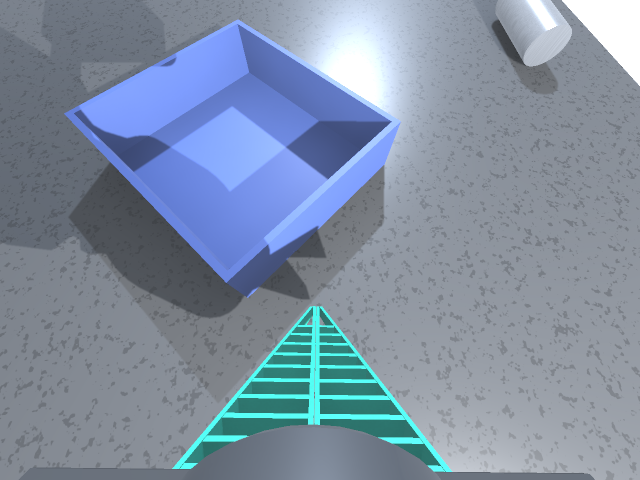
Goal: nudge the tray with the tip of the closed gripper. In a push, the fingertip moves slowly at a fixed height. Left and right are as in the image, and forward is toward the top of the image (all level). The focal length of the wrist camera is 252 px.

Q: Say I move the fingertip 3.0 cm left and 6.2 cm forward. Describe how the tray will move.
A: It slides along with almost no turn.

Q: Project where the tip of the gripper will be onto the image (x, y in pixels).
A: [270, 211]

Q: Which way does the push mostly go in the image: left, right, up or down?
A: up

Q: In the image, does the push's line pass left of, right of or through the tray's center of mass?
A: Through it

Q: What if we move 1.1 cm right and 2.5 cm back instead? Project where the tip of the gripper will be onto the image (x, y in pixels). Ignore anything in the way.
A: [337, 361]

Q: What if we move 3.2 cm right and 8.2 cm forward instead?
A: [363, 187]

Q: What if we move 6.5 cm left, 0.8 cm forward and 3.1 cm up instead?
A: [171, 282]

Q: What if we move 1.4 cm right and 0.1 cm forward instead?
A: [340, 308]

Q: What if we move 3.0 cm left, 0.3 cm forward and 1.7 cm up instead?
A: [255, 300]

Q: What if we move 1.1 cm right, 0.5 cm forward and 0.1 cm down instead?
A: [336, 302]
